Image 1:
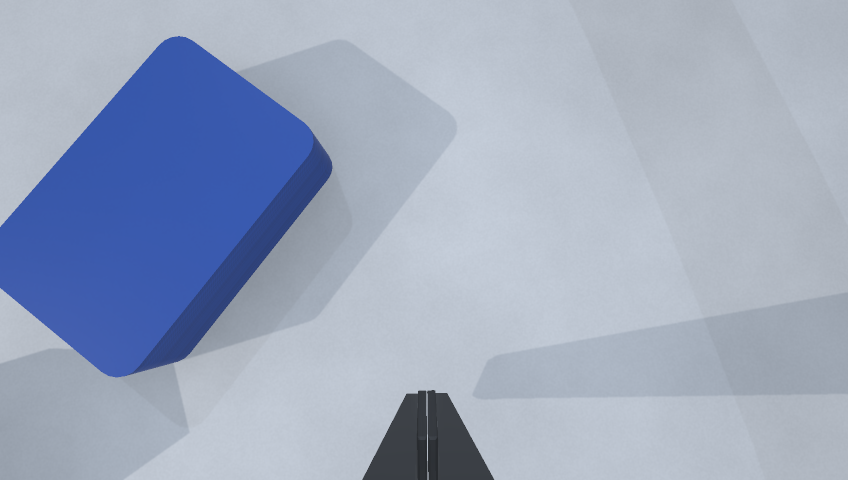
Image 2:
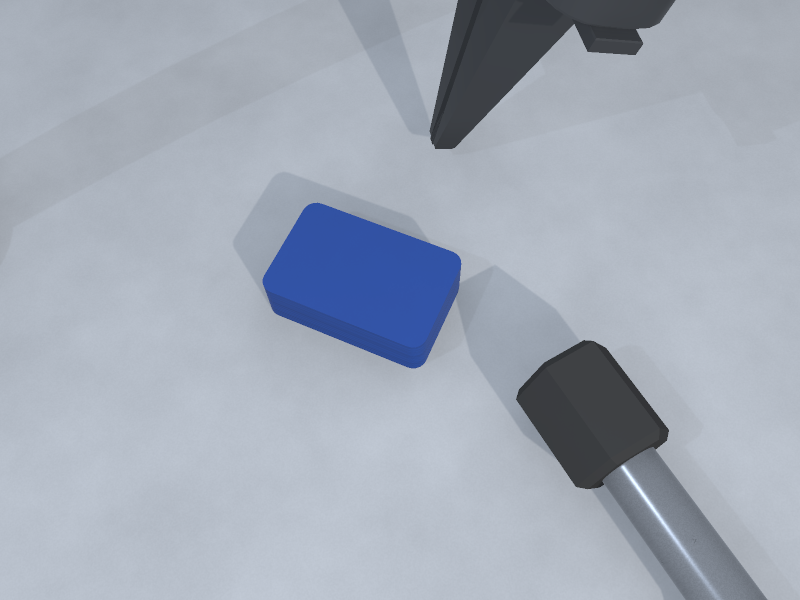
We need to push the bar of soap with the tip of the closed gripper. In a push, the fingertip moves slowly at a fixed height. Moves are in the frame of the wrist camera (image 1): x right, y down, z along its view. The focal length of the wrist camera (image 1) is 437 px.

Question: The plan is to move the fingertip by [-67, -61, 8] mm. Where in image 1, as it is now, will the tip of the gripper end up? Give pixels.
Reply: [188, 179]

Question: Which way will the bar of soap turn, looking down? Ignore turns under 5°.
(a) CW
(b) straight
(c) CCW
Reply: c

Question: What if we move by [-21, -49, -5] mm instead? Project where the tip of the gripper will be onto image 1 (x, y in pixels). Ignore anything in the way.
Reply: [344, 219]
